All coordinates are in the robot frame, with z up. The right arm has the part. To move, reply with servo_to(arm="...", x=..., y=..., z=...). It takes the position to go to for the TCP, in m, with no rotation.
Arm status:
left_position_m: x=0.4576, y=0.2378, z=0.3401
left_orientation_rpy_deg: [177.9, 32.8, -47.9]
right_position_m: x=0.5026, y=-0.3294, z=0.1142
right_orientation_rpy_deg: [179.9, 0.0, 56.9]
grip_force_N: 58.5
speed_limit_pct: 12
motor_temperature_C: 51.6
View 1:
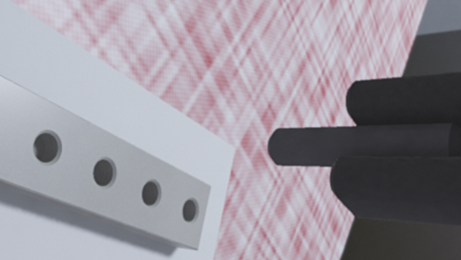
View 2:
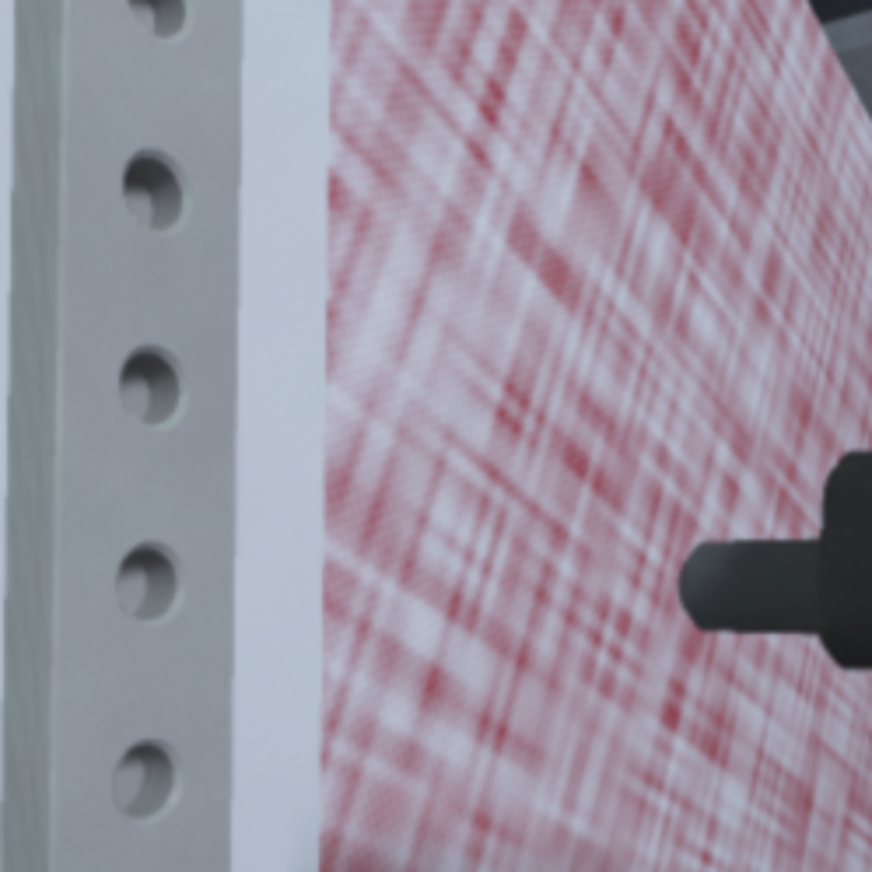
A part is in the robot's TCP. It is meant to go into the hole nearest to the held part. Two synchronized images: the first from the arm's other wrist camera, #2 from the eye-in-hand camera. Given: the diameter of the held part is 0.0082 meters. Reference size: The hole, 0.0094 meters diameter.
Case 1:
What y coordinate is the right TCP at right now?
-0.3294 m
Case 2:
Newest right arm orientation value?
[179.9, 0.0, 56.9]
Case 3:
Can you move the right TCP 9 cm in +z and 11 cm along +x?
servo_to(arm="right", x=0.6126, y=-0.3294, z=0.2042)
